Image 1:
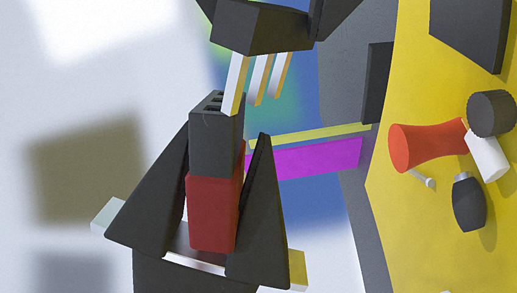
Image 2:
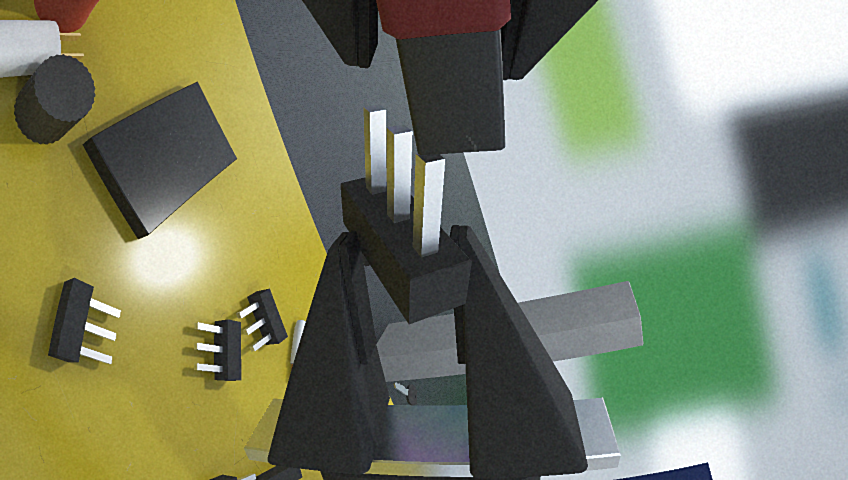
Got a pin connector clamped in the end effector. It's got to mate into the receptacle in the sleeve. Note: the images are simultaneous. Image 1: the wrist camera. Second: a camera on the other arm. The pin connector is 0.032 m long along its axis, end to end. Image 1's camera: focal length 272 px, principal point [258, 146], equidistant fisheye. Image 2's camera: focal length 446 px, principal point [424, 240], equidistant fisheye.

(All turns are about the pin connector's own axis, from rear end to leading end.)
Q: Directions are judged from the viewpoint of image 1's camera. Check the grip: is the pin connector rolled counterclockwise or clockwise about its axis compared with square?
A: clockwise
